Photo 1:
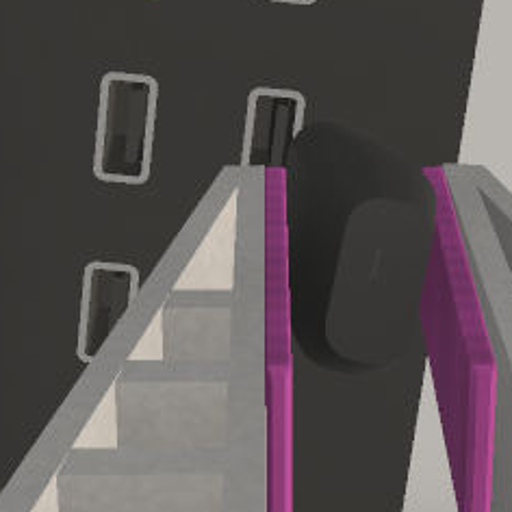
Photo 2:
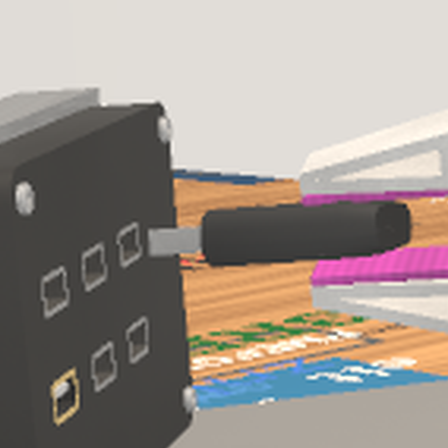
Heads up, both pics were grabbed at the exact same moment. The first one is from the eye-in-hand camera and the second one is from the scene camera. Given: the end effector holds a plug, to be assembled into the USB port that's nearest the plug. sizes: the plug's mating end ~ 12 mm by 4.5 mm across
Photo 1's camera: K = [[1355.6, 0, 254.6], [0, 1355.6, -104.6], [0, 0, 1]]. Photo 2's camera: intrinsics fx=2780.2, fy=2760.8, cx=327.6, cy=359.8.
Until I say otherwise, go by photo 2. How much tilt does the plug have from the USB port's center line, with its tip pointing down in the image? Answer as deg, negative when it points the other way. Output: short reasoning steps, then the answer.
Tip at x=166, y=241
30 mm back along its center line: x=316, y=230
If it were straight, that would be at x=335, y=232
The difference has a component of 2.3 px up in the image
At about 5.81 px/mm, that's 2.3 / 5.81 = 0.4 mm
Its rear end leans asin(0.4 / 30) = 1° that way, so its tip points down in the image
Answer: 1
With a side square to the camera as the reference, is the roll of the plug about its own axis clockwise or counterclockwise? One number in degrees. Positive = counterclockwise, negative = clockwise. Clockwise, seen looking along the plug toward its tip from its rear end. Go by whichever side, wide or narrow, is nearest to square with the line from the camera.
1
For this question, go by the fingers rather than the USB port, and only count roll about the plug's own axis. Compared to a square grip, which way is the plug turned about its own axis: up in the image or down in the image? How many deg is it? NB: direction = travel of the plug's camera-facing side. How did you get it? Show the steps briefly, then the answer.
Across its tip, its midline runs from x=165, y=228 to x=167, y=254
Square in the fingers, that would run from x=164, y=229 to x=169, y=253
So it's rolled about 13° up in the image
Answer: 13° up
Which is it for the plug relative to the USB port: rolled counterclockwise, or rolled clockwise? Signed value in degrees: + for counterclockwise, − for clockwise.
-7
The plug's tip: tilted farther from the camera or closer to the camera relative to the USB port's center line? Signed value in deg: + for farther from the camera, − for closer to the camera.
18
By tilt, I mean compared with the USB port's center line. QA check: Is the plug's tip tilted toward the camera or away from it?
The tip is tilted 18° away from the camera.
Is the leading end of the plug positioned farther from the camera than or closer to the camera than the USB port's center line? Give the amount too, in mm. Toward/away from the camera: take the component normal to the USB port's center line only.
1.2 mm closer
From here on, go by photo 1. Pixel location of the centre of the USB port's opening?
x=271, y=143
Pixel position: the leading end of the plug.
x=307, y=192
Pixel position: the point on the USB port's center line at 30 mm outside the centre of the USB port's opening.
x=274, y=266
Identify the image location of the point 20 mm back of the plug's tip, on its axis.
x=333, y=224
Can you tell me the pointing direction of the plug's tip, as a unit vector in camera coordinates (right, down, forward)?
[-0.09, 0.06, 0.99]
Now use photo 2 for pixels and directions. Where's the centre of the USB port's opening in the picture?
x=93, y=267
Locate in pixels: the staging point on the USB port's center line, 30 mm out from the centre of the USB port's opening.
x=260, y=258
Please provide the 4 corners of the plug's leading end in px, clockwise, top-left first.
x=147, y=230, x=183, y=227, x=185, y=252, x=149, y=256
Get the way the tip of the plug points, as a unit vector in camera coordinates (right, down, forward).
[-0.88, 0.04, 0.48]
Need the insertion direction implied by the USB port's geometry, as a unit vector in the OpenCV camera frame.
[-0.98, 0.05, 0.19]
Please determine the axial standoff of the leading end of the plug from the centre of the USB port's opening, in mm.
13.7
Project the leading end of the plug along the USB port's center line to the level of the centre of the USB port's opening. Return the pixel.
x=90, y=245
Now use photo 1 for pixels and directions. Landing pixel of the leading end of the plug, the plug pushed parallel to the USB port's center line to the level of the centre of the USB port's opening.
x=303, y=141
